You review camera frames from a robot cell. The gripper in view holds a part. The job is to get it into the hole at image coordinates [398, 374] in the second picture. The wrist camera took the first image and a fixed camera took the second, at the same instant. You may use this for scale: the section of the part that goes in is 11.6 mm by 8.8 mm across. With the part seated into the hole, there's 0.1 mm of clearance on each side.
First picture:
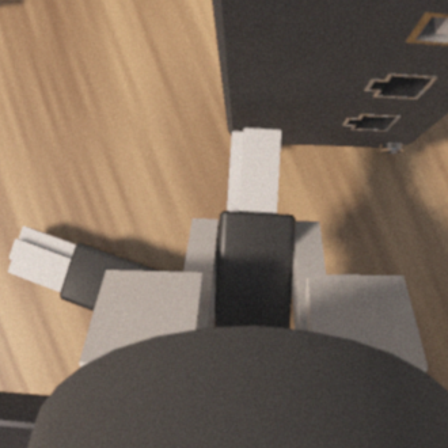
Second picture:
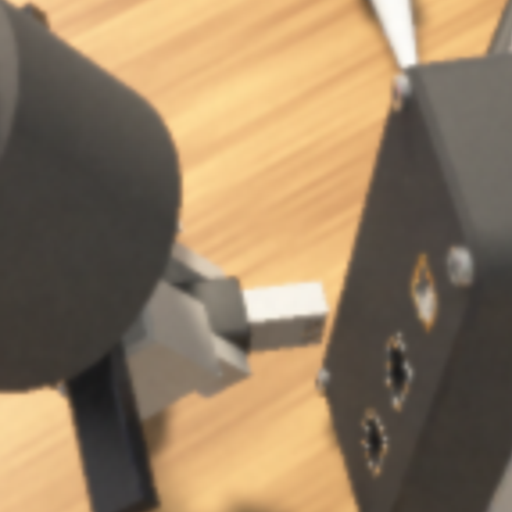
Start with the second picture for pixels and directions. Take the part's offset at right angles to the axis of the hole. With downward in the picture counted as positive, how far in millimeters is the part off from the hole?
-12.9 mm

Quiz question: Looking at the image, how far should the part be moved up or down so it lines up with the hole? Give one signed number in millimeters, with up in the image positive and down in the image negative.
-12.9 mm

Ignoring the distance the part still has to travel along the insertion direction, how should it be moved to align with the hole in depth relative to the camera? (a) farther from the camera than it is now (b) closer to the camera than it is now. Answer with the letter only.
b

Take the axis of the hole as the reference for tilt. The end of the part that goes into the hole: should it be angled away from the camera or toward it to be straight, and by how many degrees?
Away from the camera, 2°

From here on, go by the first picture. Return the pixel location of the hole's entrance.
(404, 87)

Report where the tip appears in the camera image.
(262, 135)

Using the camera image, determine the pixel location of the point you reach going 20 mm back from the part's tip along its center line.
(256, 242)

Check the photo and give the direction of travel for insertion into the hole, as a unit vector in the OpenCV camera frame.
[0.02, -1.00, 0.08]

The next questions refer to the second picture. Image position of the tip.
(321, 313)

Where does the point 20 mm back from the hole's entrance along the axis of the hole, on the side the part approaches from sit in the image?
(286, 391)

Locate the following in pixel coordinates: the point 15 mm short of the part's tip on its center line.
(242, 323)

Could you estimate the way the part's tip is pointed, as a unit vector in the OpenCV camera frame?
[0.99, -0.12, 0.10]

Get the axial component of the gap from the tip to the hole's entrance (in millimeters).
5.7

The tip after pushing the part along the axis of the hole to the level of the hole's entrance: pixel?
(351, 309)

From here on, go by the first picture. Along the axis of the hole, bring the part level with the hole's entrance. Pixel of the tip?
(262, 105)

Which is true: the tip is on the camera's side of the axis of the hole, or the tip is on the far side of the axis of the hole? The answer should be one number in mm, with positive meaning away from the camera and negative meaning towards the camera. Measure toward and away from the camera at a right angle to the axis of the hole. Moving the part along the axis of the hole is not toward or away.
+12.4
